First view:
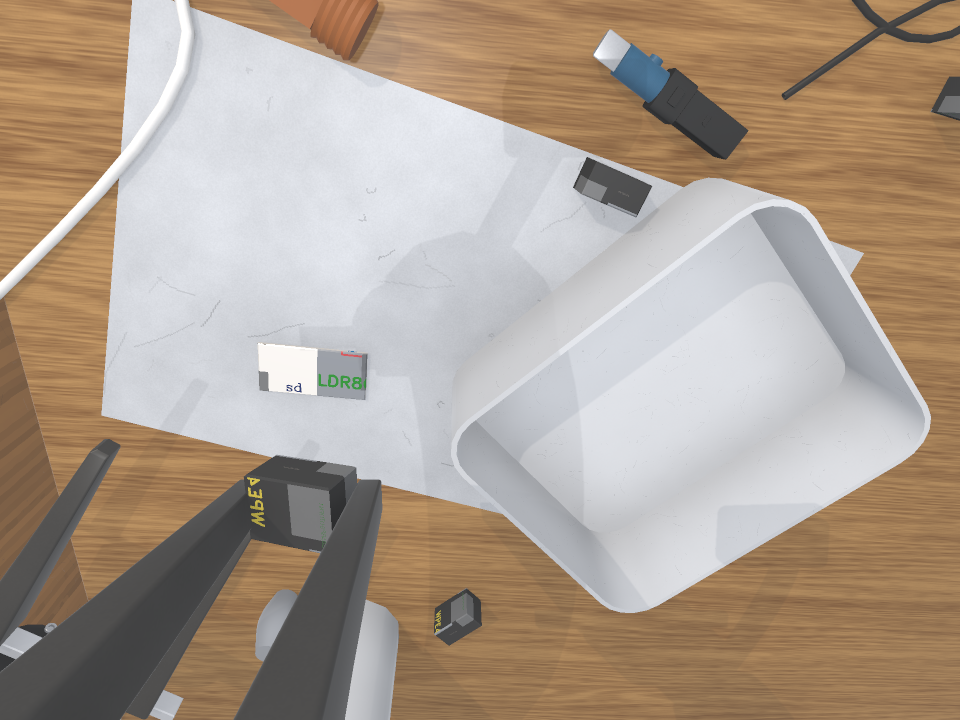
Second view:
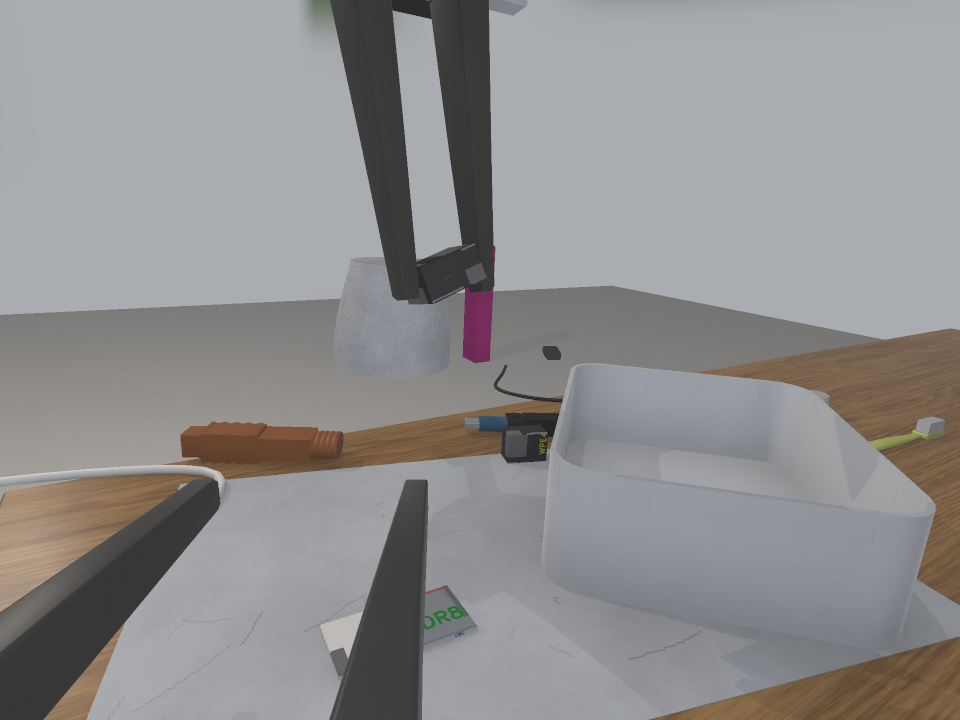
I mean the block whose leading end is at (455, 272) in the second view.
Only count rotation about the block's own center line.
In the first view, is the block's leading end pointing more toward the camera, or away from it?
away
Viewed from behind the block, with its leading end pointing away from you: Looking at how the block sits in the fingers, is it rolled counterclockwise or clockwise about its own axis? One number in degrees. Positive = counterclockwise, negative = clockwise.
-17
